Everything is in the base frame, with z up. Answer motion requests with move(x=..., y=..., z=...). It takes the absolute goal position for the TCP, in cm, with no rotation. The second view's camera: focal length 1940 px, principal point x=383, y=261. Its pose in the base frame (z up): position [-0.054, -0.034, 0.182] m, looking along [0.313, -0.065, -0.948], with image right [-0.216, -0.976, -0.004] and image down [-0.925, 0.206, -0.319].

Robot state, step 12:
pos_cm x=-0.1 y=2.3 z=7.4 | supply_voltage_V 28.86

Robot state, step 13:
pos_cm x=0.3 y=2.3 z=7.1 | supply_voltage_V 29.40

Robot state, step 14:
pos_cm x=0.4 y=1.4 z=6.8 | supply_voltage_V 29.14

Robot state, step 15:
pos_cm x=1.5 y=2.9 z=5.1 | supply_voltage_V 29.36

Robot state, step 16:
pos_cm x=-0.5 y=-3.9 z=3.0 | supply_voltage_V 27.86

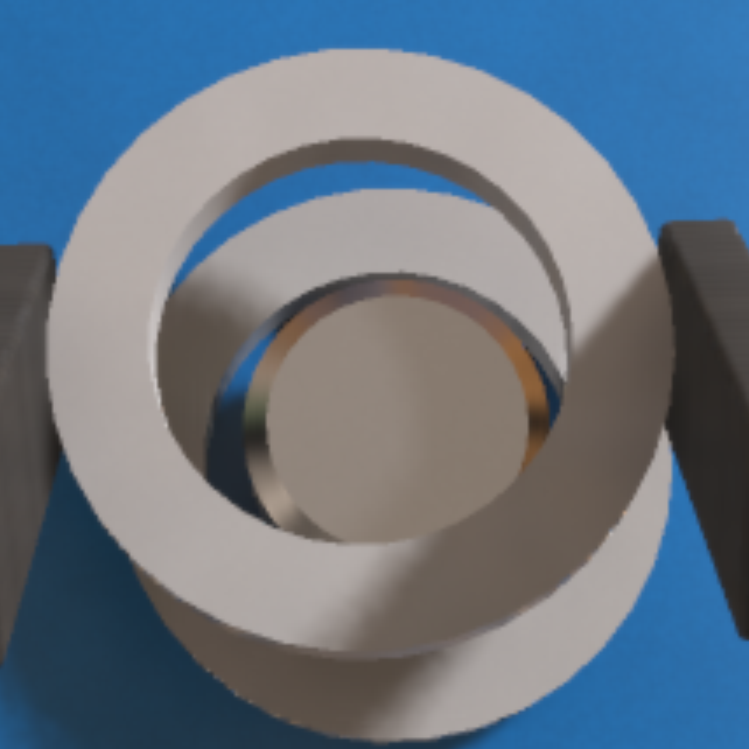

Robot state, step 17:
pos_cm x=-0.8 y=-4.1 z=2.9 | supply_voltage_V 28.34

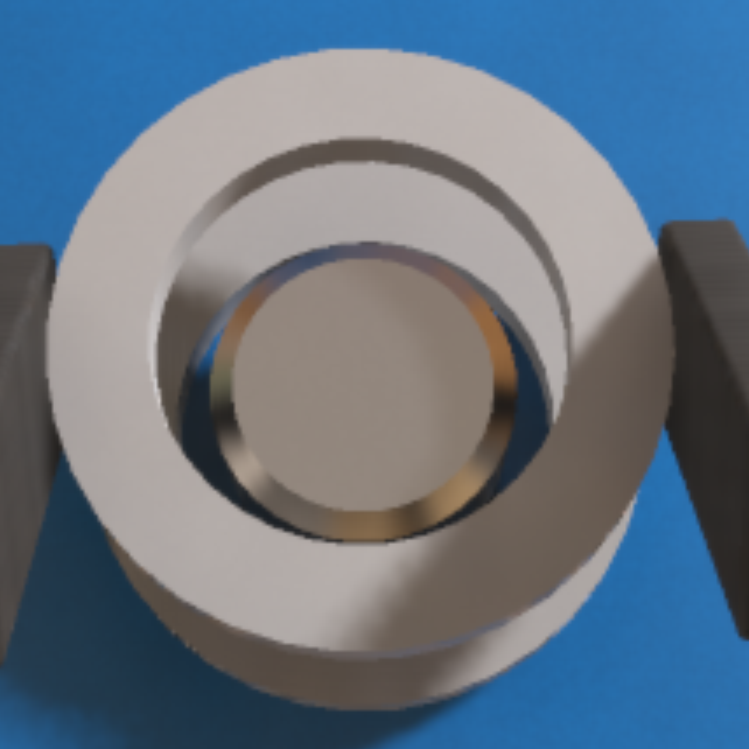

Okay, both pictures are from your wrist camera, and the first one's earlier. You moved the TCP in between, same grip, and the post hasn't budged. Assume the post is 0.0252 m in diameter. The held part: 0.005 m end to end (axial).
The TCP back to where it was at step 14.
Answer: move(x=0.4, y=1.4, z=6.8)
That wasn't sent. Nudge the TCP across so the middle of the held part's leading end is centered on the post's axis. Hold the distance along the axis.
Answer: move(x=-1.0, y=-4.1, z=2.9)
